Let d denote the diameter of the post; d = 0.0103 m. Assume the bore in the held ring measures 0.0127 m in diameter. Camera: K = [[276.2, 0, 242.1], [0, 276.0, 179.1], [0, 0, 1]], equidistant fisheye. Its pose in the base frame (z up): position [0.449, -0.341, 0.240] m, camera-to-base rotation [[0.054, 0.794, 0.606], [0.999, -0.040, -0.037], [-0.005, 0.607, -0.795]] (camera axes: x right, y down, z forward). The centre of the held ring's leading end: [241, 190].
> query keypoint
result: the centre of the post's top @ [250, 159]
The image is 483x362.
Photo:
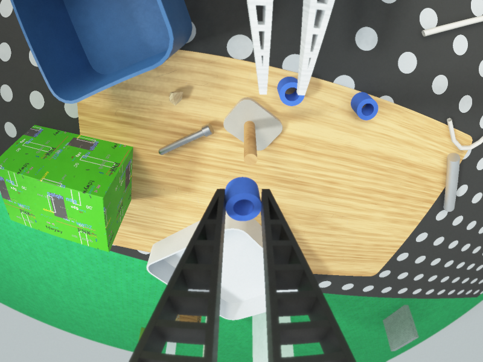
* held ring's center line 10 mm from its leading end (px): [242, 199]
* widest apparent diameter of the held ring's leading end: 33 px
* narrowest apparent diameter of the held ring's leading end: 27 px
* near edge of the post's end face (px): [250, 153]
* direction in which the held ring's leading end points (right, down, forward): [-0.07, -0.55, 0.83]
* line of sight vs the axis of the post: 33 degrees
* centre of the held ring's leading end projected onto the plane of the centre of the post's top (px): [242, 160]
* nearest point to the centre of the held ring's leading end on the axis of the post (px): [251, 190]
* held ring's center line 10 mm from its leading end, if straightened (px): [241, 200]
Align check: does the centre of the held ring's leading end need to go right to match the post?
yes
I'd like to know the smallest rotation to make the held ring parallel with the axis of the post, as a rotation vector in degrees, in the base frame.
[4, 4, 0]
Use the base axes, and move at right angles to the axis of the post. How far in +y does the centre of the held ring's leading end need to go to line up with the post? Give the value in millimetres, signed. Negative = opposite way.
6.4
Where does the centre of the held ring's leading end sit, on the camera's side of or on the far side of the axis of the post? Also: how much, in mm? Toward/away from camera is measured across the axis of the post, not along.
0.5 mm to the far side
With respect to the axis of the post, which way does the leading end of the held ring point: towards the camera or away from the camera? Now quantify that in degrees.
4 degrees away
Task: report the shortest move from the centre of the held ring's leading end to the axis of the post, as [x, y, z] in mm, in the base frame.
[-0.2, 6.4, 0.0]
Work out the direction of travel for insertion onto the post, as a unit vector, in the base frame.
[0.00, 0.00, -1.00]
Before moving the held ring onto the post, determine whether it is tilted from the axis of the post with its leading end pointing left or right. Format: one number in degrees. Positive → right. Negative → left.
-4
